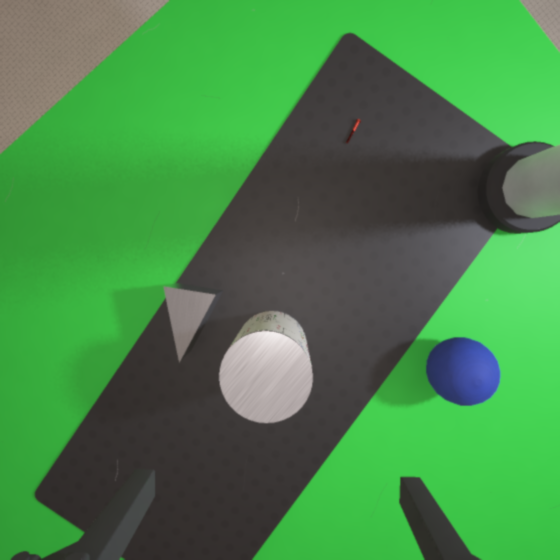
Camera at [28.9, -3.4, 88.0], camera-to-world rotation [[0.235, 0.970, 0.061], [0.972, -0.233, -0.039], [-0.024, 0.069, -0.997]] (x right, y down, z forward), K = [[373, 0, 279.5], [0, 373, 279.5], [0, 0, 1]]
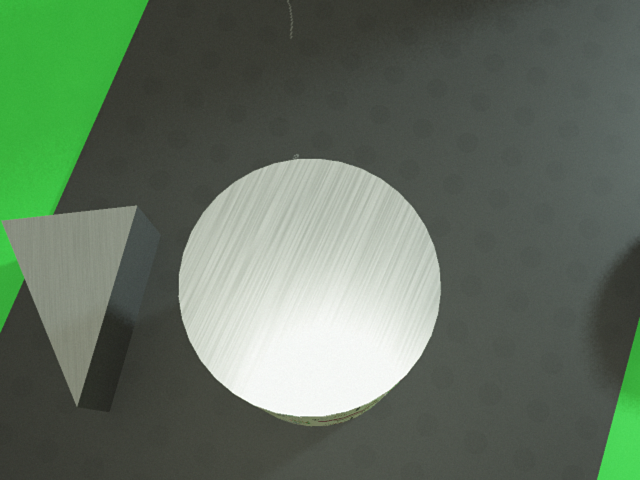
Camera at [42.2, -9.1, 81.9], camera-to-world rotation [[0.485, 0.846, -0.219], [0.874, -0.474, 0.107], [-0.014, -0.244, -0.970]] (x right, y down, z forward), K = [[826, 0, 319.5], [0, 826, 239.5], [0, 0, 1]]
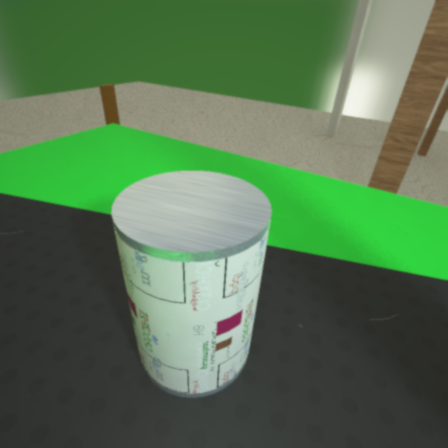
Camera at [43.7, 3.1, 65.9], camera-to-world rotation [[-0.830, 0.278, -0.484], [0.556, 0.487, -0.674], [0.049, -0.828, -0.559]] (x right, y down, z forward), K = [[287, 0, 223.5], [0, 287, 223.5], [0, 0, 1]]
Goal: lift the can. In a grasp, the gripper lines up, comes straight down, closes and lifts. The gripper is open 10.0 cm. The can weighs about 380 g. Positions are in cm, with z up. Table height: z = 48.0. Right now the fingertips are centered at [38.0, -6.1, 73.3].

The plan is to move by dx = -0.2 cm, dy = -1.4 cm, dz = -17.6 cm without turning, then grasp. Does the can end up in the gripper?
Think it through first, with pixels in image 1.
Open fingertips: [210, 361] and [324, 364]
Their height above the table: 7.7 cm
Way in: clear.
The fingers overlap it by 3.3 cm from their tips.
Width at the pads: 7.3 cm
Once gripped, the pads press on it head-on.
Weight: about 380 g
Center of mass: [269, 358], 0.2 cm horizontally from the middle of where it's gripped
The pads can hold that.
Answer: Yes.

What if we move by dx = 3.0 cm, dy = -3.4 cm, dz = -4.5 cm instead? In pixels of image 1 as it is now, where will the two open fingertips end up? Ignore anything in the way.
[139, 497] and [324, 502]

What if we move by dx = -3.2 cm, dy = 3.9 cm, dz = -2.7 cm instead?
[235, 367] and [448, 372]

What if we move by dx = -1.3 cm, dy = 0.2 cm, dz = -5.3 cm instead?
[186, 401] and [368, 405]

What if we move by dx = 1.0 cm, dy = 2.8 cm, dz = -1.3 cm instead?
[231, 472] and [458, 479]
